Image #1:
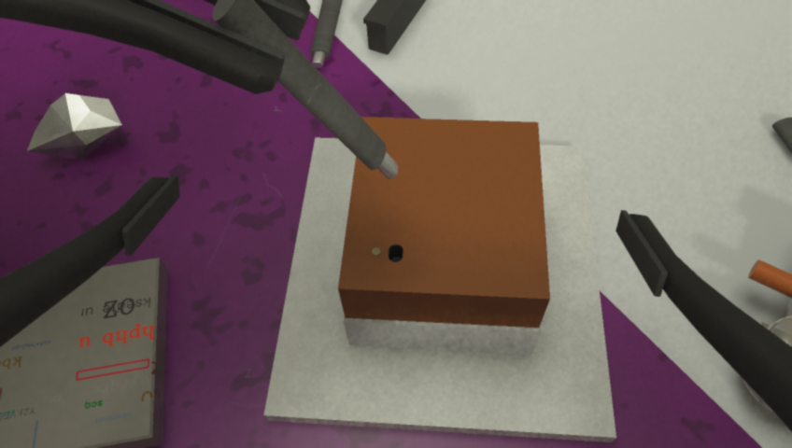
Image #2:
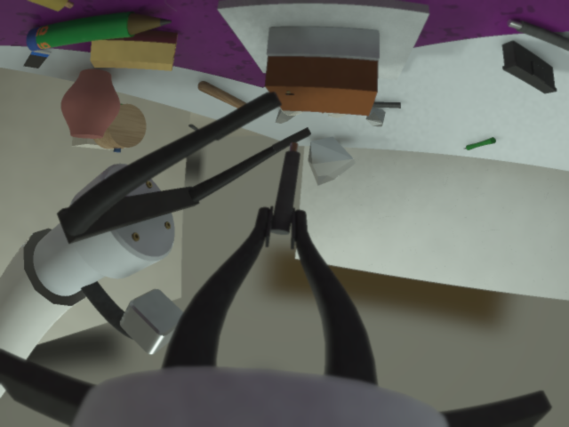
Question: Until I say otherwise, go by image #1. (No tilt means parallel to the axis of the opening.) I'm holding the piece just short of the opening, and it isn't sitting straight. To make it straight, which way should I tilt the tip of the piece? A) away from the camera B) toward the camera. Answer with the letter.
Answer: A
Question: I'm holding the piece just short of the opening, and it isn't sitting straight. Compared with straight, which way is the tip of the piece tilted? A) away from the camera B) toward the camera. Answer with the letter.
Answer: B
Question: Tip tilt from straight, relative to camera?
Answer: 5° toward the camera.
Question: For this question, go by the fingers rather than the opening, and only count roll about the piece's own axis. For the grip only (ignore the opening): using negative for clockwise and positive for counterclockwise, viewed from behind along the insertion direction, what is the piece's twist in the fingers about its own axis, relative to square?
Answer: 7°
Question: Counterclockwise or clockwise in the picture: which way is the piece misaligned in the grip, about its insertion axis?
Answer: counterclockwise
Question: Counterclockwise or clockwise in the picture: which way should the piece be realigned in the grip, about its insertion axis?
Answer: clockwise
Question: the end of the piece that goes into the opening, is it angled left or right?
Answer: right
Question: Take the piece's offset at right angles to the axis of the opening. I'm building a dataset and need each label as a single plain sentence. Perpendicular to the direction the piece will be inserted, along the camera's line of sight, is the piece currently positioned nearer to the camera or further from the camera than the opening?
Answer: It is positioned further from the camera.
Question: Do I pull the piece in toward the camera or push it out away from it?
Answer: Pull it in toward the camera, 4.1 mm.
